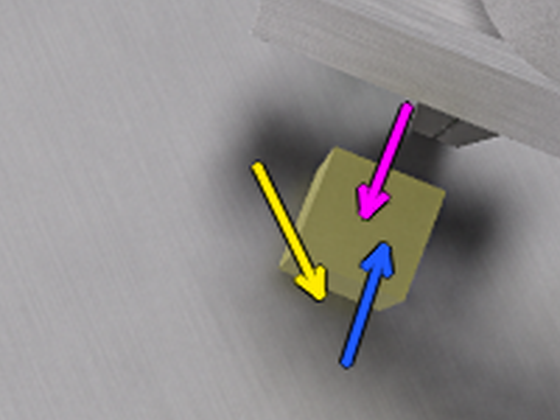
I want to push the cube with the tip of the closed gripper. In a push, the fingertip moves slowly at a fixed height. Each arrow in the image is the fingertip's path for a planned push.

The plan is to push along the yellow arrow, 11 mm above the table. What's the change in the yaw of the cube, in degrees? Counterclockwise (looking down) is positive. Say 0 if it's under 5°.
40
